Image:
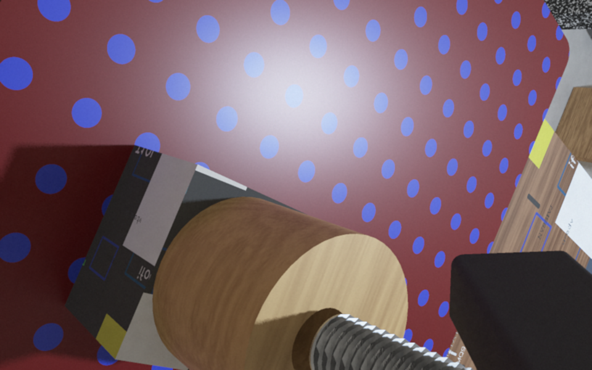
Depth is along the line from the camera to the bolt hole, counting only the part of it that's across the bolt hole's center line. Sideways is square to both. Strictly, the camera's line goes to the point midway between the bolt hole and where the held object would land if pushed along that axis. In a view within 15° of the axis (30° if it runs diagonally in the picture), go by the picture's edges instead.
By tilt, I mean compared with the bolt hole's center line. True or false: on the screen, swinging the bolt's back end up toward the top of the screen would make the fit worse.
True
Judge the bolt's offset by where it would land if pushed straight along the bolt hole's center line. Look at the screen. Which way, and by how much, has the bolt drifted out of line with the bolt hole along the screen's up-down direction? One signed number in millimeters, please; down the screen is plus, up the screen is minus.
-0.9 mm
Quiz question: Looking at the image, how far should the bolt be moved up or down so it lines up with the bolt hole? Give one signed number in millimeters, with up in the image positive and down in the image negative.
-0.9 mm
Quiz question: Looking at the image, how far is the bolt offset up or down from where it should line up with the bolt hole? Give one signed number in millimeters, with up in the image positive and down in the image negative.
+0.9 mm
